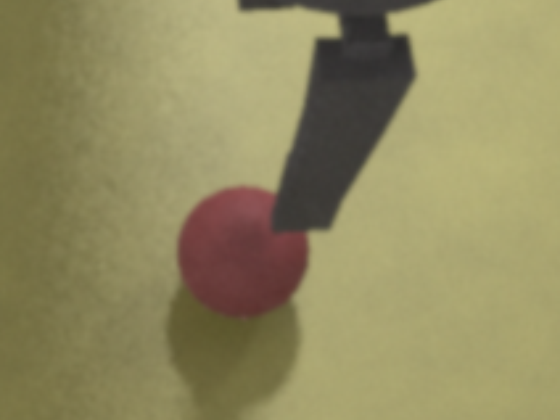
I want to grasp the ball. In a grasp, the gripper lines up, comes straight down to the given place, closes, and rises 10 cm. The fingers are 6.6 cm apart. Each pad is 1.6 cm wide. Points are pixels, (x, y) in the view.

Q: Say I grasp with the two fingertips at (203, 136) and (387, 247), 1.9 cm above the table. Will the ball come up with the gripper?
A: No
